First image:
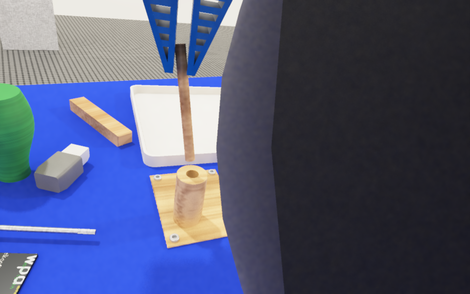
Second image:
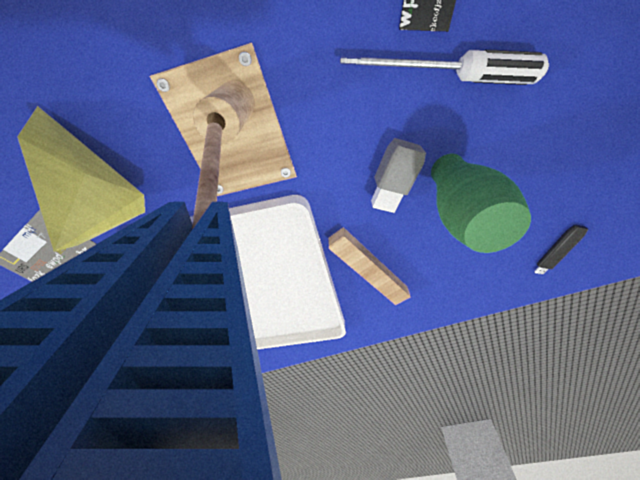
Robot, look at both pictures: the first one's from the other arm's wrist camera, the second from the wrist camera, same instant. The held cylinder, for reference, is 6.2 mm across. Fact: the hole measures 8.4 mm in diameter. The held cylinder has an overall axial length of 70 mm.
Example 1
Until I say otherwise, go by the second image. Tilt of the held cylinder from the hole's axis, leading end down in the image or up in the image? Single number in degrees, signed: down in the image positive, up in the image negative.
-13
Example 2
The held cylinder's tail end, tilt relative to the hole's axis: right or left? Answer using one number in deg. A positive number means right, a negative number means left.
+10
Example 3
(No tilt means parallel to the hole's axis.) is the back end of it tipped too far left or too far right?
right
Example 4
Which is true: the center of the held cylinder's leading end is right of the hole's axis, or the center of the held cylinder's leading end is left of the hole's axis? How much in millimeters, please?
right, 2.5 mm
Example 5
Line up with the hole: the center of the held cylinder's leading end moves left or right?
left
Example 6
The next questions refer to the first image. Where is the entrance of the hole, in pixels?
(192, 173)
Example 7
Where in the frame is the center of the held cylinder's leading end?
(190, 159)
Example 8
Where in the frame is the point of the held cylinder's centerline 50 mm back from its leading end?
(183, 79)
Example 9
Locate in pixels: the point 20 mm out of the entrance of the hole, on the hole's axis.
(195, 148)
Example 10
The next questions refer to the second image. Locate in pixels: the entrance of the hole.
(216, 121)
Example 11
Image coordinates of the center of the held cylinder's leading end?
(214, 129)
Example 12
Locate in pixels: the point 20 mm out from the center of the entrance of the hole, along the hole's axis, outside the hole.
(201, 136)
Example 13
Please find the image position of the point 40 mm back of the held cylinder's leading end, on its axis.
(207, 193)
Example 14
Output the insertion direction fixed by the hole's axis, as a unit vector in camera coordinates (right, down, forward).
[0.00, -0.62, 0.79]
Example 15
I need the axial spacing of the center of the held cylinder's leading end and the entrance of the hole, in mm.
11.1 mm
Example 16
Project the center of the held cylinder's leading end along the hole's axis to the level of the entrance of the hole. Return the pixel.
(221, 121)
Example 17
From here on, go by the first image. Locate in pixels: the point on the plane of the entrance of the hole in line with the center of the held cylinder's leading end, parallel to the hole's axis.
(188, 173)
